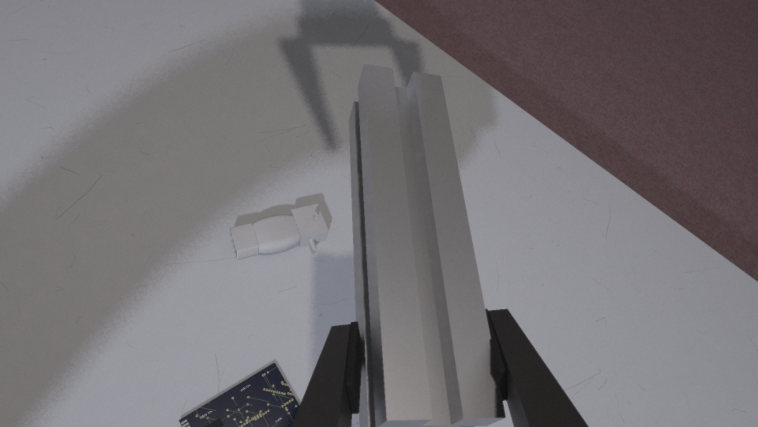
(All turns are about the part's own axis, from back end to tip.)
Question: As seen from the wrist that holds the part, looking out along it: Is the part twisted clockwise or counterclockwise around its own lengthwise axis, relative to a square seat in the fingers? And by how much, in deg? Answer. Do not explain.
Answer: Clockwise, 19.8 deg
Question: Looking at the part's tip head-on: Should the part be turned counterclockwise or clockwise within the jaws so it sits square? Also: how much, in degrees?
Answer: Clockwise, 19.8 deg
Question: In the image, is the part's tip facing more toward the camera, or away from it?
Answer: Away
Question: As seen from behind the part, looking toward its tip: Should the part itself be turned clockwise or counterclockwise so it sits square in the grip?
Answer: Counterclockwise
